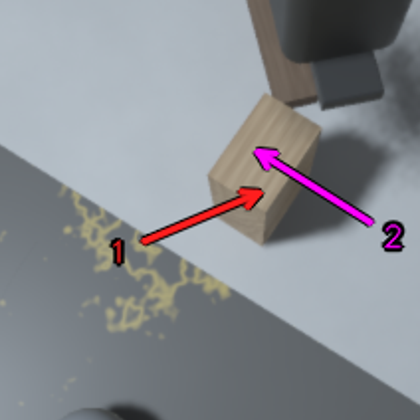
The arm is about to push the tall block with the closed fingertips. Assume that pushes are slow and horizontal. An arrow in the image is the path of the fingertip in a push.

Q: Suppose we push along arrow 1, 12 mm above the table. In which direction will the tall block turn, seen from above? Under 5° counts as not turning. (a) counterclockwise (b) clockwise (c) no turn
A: c
